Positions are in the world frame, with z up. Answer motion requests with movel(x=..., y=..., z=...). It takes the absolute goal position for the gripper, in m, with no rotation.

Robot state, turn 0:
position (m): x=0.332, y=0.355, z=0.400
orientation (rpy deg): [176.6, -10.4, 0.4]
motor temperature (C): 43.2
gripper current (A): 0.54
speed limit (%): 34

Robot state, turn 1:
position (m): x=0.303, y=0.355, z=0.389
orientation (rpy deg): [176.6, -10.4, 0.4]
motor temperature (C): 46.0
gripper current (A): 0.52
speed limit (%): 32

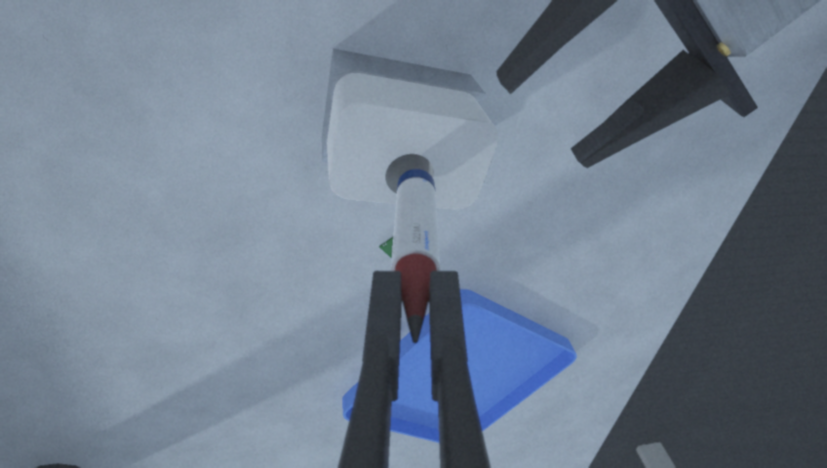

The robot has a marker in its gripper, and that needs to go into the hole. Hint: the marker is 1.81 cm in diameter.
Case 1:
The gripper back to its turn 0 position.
movel(x=0.332, y=0.355, z=0.400)

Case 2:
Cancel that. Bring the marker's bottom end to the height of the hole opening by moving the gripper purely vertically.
movel(x=0.303, y=0.355, z=0.382)

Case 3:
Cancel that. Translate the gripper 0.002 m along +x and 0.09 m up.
movel(x=0.305, y=0.355, z=0.479)

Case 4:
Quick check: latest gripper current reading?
0.52 A
